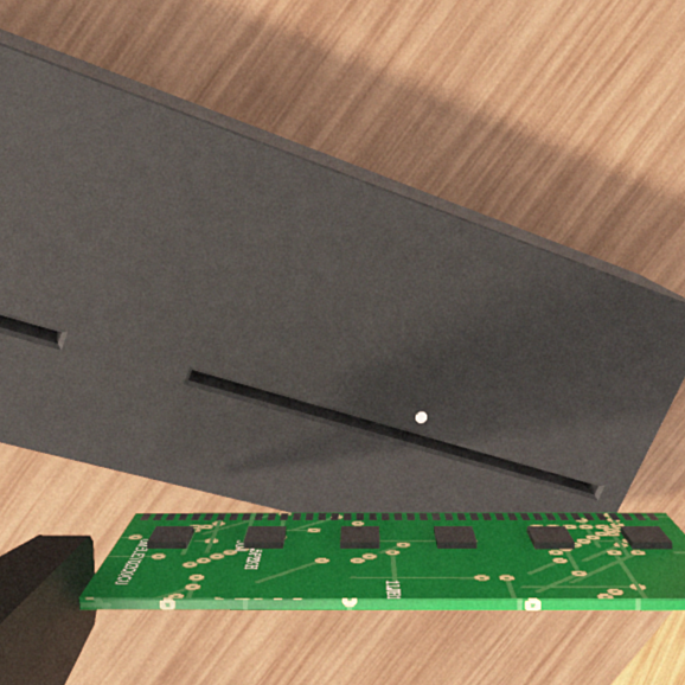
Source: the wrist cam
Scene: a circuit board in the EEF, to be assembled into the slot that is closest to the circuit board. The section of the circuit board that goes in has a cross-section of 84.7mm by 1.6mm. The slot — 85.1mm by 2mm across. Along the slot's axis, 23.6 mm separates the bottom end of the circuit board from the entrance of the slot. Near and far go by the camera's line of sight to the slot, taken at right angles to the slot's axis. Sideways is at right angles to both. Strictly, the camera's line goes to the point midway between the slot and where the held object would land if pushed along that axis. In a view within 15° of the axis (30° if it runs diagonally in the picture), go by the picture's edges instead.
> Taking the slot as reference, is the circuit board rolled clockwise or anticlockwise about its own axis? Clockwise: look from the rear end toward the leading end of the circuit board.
Anticlockwise
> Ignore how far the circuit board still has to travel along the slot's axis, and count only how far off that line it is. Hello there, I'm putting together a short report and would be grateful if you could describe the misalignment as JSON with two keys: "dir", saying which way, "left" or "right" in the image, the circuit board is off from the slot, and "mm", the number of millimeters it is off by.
{"dir": "left", "mm": 9.6}
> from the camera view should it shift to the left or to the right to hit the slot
to the right
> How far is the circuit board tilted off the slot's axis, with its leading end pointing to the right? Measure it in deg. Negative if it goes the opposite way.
7
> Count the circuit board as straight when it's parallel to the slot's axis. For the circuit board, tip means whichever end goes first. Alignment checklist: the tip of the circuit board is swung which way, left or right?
right
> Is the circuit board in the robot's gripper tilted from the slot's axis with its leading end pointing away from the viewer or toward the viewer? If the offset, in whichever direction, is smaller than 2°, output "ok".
Away
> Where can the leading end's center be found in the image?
(399,517)
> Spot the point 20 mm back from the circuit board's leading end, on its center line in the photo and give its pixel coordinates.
(404,560)
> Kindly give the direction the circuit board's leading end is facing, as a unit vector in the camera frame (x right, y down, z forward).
[0.02, -0.18, 0.98]
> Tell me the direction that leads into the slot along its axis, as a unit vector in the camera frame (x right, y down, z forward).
[-0.27, -0.35, 0.89]
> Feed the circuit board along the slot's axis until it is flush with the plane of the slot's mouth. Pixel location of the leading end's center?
(357,455)
